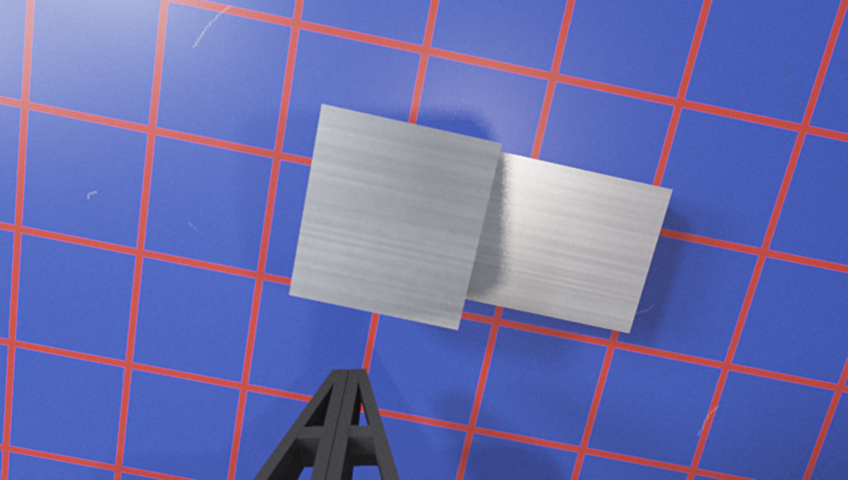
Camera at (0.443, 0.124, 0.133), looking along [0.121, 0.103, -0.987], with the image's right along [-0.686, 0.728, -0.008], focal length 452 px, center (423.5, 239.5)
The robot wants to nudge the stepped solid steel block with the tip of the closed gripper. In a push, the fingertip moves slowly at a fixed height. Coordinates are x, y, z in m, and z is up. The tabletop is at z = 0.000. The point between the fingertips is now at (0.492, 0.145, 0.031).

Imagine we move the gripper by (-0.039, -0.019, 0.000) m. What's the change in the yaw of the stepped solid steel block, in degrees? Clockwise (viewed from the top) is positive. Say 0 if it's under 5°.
23

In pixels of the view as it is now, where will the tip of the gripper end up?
(403, 208)
